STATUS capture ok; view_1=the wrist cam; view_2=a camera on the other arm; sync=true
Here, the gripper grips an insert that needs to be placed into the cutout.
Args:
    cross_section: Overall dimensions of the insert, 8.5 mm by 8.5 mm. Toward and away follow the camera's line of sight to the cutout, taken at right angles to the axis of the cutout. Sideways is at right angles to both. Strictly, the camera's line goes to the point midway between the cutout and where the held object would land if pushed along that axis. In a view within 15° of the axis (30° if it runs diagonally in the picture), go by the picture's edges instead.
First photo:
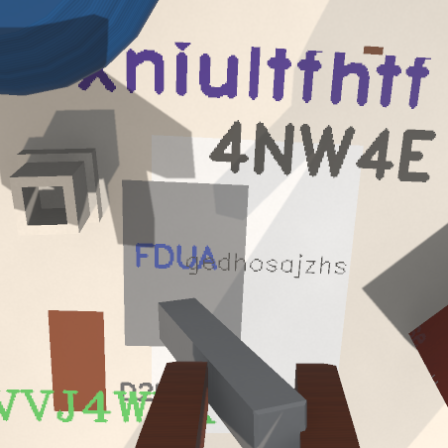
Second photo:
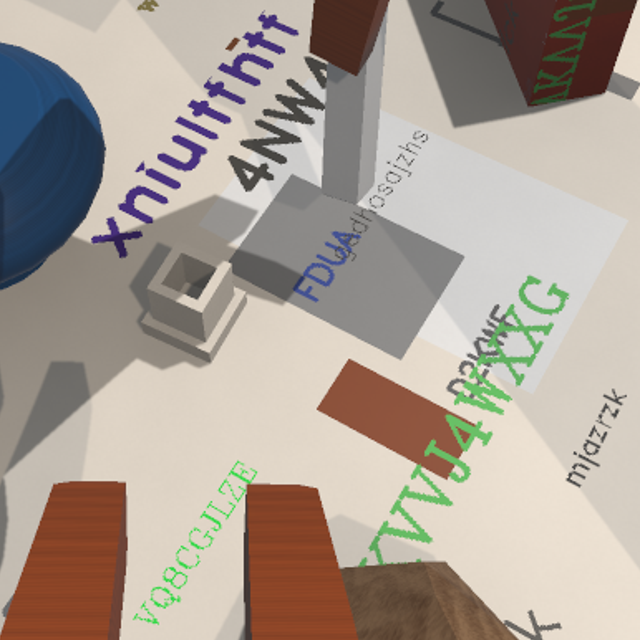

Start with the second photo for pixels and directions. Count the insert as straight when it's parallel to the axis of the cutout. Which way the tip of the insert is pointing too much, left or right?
It points too much to the left.
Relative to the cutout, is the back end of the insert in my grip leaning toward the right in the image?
Yes
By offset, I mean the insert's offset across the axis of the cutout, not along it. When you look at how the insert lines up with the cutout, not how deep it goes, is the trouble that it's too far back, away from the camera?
Yes
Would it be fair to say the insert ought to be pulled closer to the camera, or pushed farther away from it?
pulled
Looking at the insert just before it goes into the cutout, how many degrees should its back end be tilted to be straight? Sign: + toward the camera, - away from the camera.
+21°
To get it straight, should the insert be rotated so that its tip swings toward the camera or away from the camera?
Away from the camera
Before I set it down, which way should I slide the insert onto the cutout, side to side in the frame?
Left
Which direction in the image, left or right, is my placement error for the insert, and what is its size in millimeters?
Right, 35.0 mm
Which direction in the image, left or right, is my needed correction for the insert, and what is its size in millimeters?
Left, 35.0 mm
